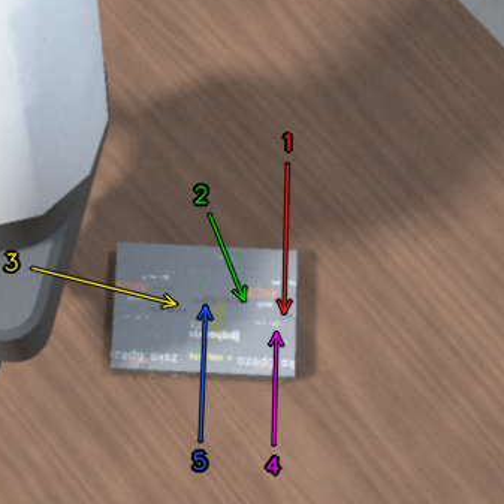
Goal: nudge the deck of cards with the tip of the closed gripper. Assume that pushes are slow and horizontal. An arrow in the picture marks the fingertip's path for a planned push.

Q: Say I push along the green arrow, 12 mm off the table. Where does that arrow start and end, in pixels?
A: From [209, 214] to [243, 300]

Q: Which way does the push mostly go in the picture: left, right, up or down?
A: down

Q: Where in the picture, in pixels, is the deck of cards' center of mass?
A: [203, 312]

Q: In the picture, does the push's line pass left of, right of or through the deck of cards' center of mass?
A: Right of it

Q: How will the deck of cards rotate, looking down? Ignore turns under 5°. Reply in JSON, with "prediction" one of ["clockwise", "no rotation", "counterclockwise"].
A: {"prediction": "clockwise"}
